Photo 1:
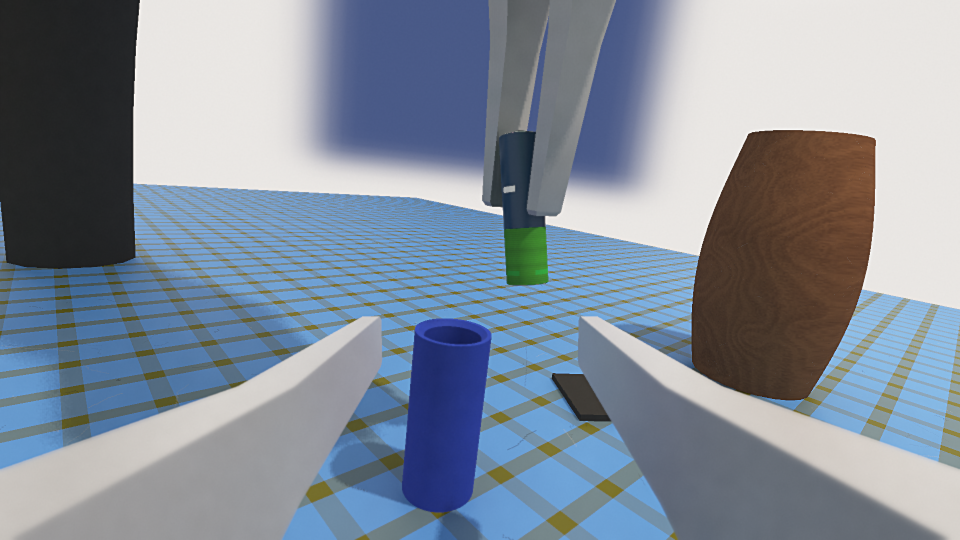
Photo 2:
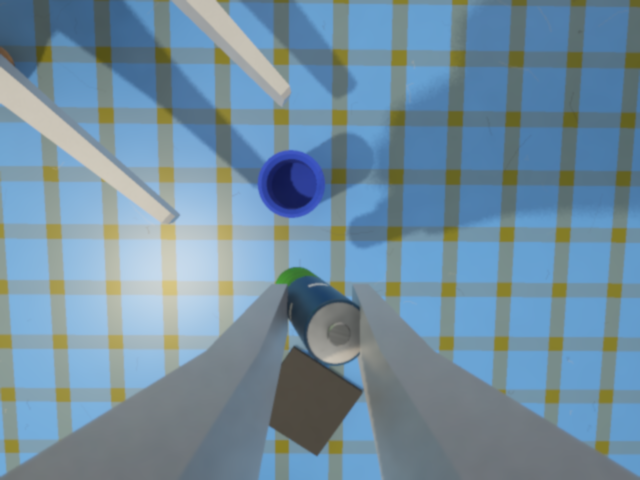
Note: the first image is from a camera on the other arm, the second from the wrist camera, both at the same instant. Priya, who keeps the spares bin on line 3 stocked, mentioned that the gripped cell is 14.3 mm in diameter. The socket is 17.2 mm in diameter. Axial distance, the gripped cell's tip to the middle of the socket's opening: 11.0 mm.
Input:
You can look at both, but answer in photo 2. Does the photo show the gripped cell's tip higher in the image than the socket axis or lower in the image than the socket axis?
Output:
Lower
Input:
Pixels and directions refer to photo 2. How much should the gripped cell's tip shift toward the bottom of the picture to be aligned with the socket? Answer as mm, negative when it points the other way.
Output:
-33.4
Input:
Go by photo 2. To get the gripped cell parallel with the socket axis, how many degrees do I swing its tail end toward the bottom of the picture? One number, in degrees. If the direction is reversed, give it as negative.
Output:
1
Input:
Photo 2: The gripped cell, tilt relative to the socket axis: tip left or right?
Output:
Left
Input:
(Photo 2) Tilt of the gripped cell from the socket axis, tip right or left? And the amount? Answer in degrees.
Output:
12° left
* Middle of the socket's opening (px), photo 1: (453, 331)
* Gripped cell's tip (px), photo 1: (527, 283)
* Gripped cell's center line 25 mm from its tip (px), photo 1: (523, 210)
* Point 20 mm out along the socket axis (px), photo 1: (460, 265)
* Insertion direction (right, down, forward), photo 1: [-0.11, 0.97, 0.21]
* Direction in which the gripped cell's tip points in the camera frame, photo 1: [0.06, 1.00, 0.07]
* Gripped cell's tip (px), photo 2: (296, 288)
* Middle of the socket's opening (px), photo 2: (291, 184)
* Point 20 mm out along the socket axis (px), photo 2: (287, 182)
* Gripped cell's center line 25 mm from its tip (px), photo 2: (312, 306)
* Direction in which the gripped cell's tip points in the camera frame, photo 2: [-0.22, -0.08, 0.97]
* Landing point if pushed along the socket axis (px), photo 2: (297, 281)
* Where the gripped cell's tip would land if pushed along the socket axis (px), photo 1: (523, 314)
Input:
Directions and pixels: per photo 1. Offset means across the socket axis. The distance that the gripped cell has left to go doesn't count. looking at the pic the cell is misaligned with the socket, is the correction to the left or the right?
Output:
to the left
